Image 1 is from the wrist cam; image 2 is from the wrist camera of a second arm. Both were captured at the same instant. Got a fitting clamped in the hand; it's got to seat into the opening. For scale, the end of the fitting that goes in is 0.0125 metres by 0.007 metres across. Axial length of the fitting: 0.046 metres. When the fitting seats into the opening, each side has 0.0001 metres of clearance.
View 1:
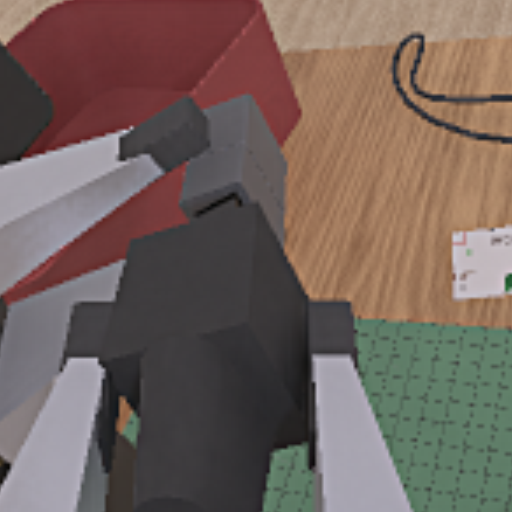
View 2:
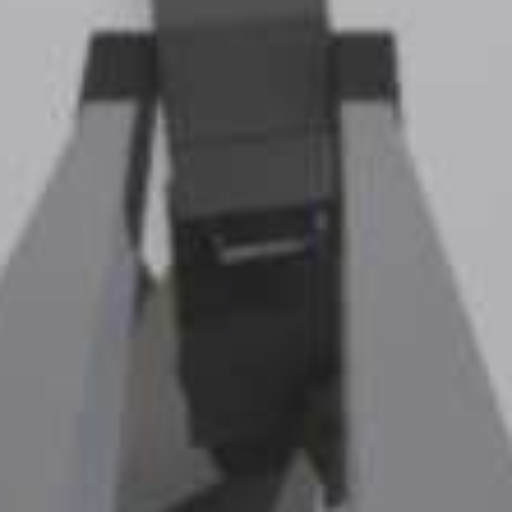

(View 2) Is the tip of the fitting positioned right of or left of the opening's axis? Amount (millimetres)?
right, 1.4 mm
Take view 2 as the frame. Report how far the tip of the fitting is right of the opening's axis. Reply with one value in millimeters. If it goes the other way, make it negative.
+1.4
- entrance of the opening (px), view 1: (231, 231)
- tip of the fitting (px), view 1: (230, 235)
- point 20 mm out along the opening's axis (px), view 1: (219, 335)
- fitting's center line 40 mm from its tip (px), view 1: (199, 491)
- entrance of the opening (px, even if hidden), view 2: (249, 167)
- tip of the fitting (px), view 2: (264, 179)
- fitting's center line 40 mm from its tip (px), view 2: (277, 411)
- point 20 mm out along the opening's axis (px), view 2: (257, 295)
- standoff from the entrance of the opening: 2.9 mm
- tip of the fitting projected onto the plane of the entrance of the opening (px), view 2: (263, 159)
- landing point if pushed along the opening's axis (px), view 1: (232, 222)
